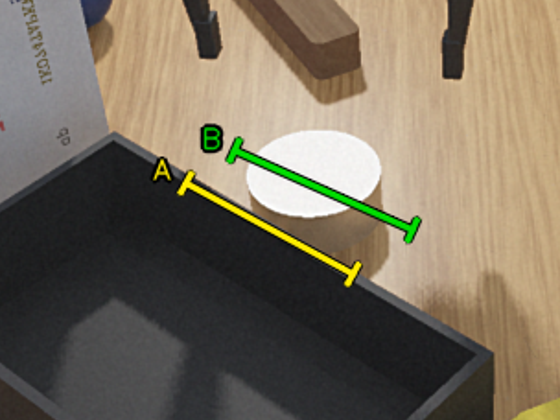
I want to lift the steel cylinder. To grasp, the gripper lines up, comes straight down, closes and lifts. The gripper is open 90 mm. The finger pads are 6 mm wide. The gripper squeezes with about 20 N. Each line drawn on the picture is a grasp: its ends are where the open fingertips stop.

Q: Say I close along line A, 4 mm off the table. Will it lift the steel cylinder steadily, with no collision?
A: No.
